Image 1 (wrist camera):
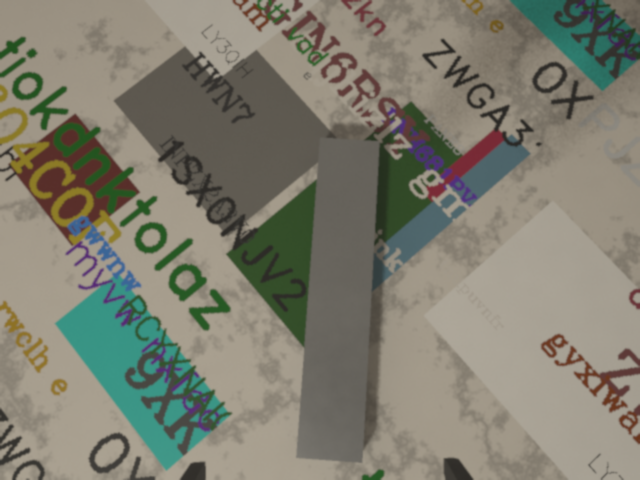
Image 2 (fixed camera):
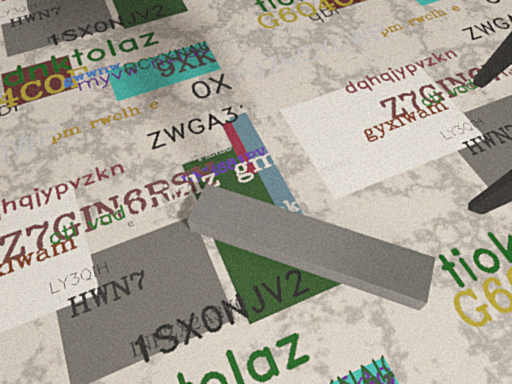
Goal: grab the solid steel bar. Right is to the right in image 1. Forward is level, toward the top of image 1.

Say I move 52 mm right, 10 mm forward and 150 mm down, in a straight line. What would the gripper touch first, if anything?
The solid steel bar
